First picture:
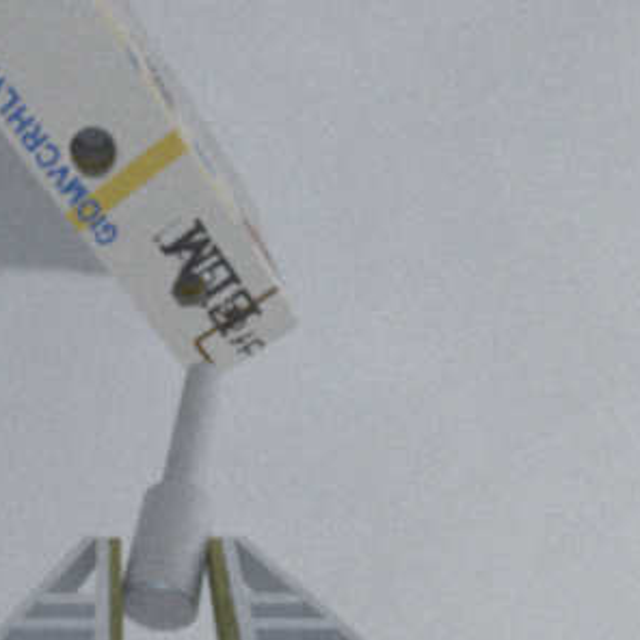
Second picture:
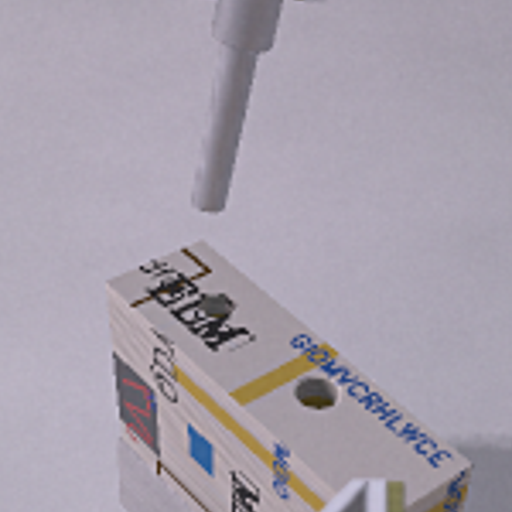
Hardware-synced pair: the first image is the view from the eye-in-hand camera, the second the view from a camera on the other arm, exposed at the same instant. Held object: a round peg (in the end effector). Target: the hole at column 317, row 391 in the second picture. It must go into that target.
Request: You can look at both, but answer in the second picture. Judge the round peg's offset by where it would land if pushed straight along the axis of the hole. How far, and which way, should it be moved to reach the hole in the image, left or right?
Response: 20.9 mm right

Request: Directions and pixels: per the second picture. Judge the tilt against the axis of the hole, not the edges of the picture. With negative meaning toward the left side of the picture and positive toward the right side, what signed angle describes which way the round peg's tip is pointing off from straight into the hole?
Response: -11°

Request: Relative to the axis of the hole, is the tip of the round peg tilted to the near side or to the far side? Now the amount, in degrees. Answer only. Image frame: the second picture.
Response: near side, 10°

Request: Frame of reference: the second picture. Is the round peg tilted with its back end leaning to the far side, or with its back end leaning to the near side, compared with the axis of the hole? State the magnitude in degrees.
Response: far side, 10°

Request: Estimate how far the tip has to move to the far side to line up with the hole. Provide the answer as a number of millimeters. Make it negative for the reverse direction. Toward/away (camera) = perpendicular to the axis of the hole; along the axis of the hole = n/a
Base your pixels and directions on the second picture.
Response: -32.3

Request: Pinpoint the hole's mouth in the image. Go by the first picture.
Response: [91, 153]

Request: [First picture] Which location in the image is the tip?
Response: [204, 375]

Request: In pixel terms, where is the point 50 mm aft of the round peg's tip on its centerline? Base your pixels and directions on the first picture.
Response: [159, 597]

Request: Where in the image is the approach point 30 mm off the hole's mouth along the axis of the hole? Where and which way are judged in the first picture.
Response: [88, 209]

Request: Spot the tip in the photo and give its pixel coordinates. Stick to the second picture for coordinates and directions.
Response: [207, 205]

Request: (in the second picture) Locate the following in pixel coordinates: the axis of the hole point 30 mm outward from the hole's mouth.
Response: [325, 260]

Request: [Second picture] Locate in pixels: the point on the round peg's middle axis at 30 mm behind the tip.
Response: [239, 51]

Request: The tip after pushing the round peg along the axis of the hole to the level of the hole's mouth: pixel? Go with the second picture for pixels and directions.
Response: [209, 277]

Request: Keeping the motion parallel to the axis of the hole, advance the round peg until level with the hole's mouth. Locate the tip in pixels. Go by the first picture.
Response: [196, 333]

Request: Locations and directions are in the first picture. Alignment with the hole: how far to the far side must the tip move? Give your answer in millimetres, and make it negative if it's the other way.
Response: -35.4

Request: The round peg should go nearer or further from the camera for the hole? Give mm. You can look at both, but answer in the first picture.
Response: Nearer, 35.4 mm.
